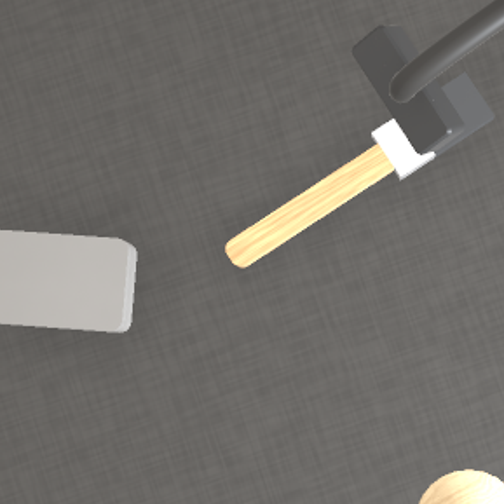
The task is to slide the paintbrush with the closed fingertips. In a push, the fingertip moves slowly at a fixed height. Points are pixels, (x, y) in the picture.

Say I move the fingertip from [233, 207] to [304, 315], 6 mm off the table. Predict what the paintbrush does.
It slides, and turns counterclockwise by about 35° (seen from above).
